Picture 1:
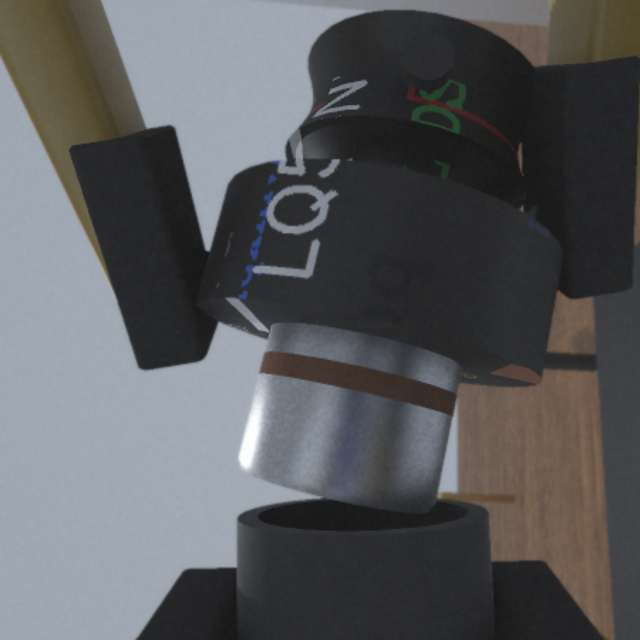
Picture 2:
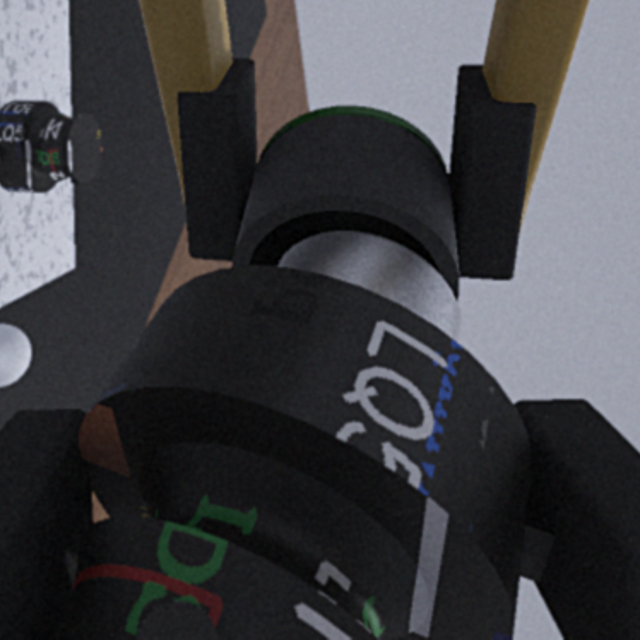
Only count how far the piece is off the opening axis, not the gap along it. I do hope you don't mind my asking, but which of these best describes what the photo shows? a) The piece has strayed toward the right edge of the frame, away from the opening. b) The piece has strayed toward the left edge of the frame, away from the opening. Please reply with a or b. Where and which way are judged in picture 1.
b

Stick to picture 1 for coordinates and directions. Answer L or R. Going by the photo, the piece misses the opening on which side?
L

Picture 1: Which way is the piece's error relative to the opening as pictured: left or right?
Left

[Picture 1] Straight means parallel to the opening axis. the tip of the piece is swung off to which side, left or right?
left

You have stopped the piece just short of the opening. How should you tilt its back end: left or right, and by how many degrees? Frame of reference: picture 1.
Left, 14°

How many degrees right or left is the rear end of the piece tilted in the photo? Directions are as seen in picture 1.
14° right.
